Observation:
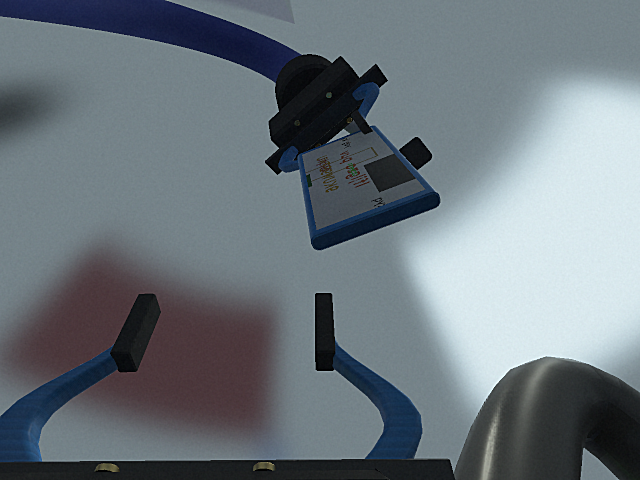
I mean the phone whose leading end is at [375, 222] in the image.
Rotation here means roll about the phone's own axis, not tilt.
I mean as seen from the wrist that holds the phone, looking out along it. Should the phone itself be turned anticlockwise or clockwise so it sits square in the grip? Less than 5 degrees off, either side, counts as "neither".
Clockwise
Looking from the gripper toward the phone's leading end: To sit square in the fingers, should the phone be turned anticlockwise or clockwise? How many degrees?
20 degrees clockwise
